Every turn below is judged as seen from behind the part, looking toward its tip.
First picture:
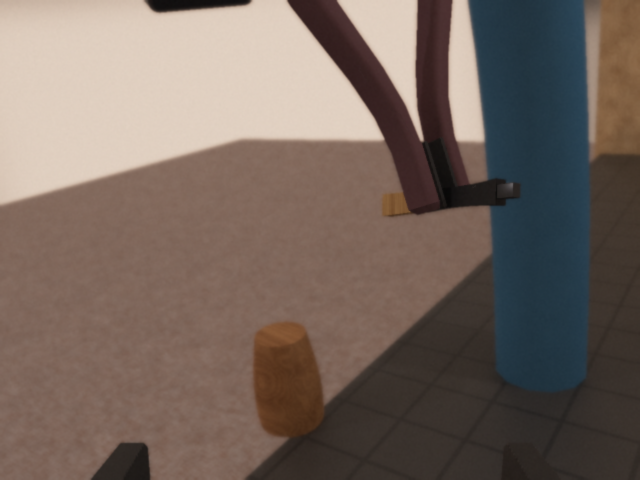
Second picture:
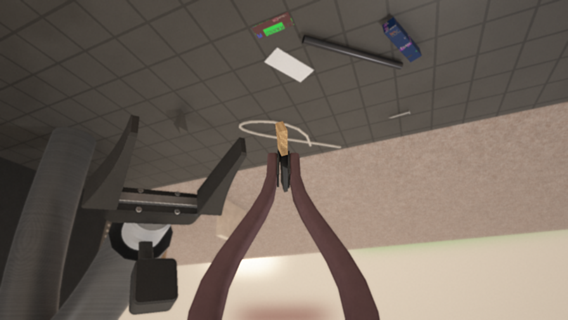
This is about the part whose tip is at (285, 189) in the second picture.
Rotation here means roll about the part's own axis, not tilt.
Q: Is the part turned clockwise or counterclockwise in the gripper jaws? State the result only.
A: counterclockwise
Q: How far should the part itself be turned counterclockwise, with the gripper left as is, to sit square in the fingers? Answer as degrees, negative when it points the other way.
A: -18.5
